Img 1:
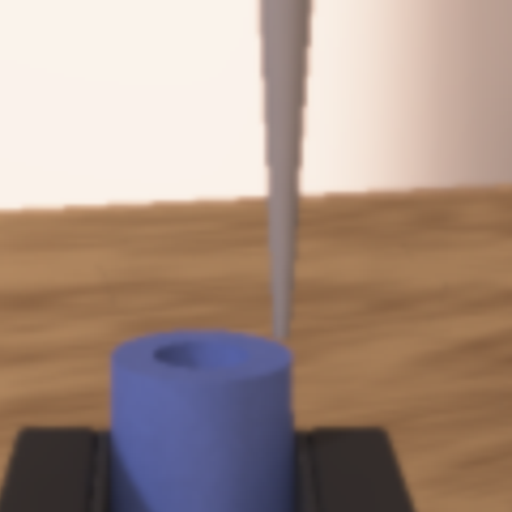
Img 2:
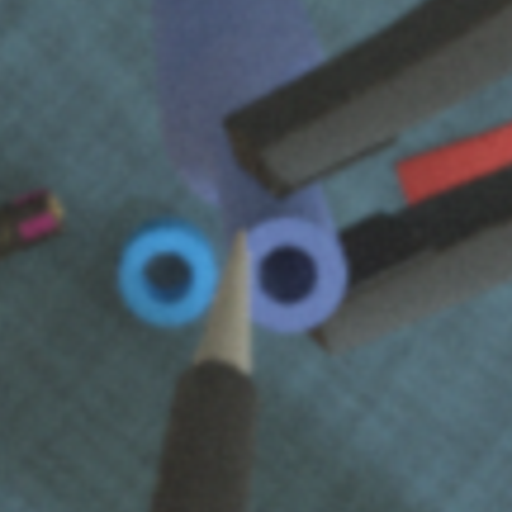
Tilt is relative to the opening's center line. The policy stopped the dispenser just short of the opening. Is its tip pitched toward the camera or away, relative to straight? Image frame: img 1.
Its tip is pitched toward the camera.
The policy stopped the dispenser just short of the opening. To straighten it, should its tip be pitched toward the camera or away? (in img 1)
Its tip should be pitched away from the camera.
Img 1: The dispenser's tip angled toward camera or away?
toward
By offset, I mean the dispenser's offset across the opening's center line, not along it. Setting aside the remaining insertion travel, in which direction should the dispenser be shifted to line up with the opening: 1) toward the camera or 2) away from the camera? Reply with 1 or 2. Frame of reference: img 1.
1
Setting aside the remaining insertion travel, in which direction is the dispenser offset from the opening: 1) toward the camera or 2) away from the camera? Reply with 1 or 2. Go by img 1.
2
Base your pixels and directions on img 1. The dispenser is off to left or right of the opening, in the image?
Right
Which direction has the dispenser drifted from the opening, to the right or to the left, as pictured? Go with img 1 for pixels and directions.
It has drifted to the right.
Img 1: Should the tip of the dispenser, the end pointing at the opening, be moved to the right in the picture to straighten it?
Yes
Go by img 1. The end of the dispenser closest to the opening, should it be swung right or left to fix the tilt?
It should be swung right.
